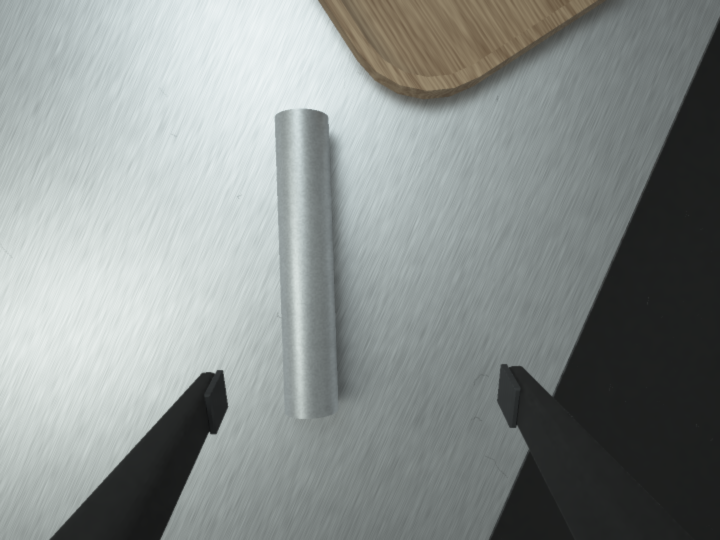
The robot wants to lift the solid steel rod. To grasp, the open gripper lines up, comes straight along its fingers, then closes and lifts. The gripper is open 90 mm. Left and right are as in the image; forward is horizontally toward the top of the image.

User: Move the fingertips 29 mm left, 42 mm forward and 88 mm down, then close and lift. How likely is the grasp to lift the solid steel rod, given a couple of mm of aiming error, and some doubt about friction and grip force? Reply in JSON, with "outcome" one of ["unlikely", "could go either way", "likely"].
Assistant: {"outcome": "could go either way"}

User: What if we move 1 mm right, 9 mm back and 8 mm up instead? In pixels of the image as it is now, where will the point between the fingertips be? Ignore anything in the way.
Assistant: (364, 421)

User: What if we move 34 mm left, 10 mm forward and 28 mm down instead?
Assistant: (274, 341)

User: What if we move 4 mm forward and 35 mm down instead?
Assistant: (361, 354)

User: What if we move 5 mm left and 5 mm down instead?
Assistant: (348, 382)

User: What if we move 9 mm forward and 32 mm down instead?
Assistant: (361, 342)

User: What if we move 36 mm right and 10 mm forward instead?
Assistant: (471, 353)

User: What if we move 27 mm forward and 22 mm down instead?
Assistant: (362, 300)

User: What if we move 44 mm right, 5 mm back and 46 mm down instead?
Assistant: (462, 370)
